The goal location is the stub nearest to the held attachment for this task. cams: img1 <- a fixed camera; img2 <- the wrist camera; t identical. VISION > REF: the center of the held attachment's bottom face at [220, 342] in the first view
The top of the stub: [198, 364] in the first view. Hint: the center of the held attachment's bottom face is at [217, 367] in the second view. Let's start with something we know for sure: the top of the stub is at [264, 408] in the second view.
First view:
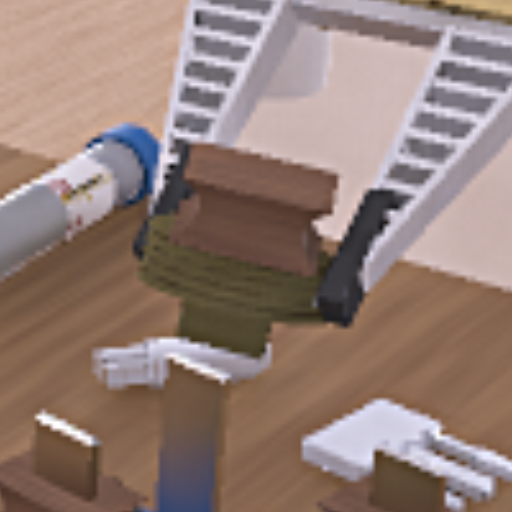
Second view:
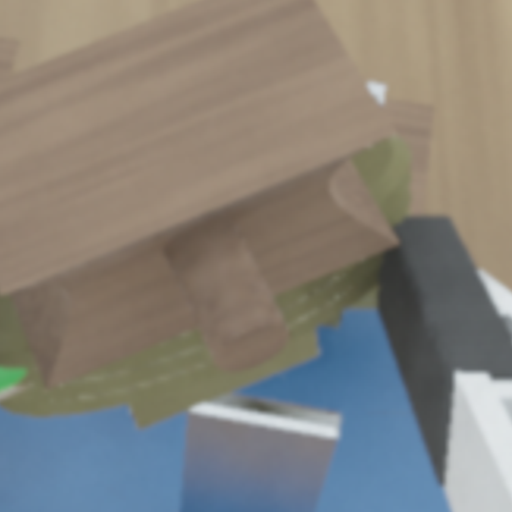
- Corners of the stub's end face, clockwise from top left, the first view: [171, 354], [175, 352], [226, 374], [222, 376]
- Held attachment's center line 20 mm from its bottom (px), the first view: [237, 273]
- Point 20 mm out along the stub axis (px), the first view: [204, 291]
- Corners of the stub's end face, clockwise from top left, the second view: [197, 390], [334, 415], [333, 427], [195, 402]
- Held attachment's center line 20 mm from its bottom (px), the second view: [195, 279]
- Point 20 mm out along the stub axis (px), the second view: [279, 332]
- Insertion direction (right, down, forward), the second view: [0.00, 0.53, 0.85]
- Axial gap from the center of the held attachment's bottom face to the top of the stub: 8 mm
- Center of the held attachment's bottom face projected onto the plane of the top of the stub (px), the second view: [214, 397]
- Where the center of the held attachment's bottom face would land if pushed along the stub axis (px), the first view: [217, 372]
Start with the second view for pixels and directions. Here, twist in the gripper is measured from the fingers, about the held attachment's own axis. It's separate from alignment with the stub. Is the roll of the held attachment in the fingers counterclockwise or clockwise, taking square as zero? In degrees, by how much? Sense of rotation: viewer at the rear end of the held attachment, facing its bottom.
20° counterclockwise
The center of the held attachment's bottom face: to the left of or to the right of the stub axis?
Left
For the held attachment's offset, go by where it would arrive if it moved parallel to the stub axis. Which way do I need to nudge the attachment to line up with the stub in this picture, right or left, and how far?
Right, 6 mm
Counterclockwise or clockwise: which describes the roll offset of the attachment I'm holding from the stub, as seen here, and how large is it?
Counterclockwise, 32°.
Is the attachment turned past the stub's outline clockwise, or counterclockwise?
counterclockwise
